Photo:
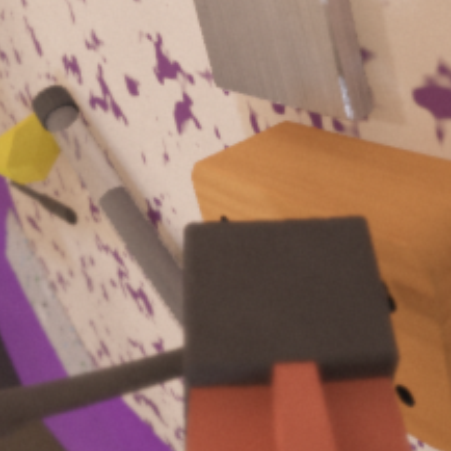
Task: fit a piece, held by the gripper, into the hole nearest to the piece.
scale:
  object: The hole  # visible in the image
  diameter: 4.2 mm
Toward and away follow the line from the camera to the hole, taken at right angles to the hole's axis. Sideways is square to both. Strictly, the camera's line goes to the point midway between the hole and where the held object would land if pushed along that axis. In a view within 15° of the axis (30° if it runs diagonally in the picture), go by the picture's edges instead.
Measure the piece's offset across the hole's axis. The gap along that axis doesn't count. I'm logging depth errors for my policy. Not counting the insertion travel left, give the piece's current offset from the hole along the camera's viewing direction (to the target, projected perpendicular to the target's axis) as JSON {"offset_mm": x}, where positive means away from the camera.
{"offset_mm": -2.9}
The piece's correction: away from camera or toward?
Away from the camera.
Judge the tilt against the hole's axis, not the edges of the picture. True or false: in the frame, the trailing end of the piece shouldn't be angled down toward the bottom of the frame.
False
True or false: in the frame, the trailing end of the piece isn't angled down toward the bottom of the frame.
True
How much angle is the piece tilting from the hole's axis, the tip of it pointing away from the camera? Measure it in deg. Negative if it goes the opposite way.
18
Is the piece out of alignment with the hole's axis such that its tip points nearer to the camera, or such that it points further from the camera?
further
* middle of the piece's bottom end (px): (379, 290)
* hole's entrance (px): (385, 300)
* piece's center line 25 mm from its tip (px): (229, 346)
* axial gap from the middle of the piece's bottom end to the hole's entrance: 1.6 mm
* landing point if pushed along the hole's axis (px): (388, 284)
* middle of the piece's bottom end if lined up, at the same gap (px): (376, 306)
